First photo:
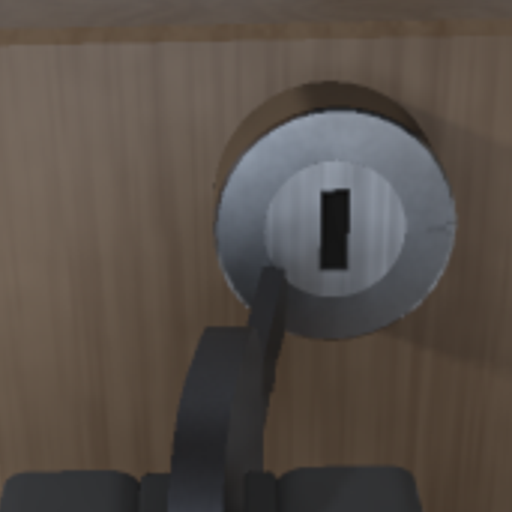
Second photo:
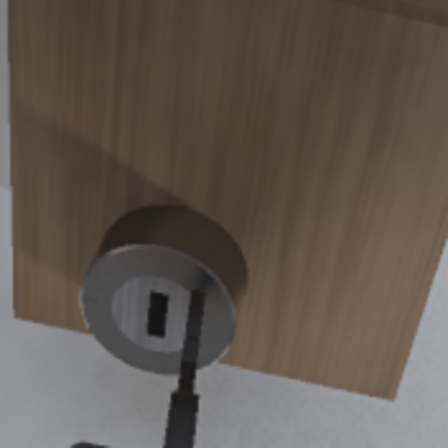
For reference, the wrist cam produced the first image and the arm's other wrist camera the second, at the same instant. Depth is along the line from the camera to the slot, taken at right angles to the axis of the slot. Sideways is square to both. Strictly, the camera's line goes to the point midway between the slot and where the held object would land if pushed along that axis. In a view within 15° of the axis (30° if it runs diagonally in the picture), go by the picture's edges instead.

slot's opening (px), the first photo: (334, 230)
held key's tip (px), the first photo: (276, 291)
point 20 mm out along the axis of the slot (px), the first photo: (354, 311)
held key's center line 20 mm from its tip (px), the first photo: (254, 385)
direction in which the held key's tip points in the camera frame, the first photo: [0.12, -0.48, 0.87]
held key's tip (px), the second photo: (197, 297)
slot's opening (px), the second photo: (157, 314)
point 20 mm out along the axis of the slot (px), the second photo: (122, 406)
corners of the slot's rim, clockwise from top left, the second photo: (150, 290), (169, 294), (164, 338), (145, 334)
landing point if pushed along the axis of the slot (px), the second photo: (199, 292)
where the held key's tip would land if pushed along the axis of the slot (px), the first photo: (276, 286)

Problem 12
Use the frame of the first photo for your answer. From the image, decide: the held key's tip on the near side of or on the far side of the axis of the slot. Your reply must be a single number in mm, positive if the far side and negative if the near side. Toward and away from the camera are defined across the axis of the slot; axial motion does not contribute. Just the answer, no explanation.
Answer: 4

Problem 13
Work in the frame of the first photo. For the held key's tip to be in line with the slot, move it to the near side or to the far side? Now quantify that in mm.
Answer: 4 mm to the near side

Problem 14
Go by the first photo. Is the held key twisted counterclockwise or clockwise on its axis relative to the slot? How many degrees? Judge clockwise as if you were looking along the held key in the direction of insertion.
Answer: 0°

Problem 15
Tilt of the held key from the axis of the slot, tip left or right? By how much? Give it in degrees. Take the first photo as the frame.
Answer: 7° right

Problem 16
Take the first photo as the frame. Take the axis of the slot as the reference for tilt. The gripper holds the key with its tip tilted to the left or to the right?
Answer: The tip is tilted to the right.

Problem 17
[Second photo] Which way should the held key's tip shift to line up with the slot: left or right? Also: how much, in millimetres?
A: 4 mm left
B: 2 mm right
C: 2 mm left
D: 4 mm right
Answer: A

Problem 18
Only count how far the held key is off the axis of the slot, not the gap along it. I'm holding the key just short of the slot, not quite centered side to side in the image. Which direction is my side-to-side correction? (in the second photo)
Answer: Leftward.
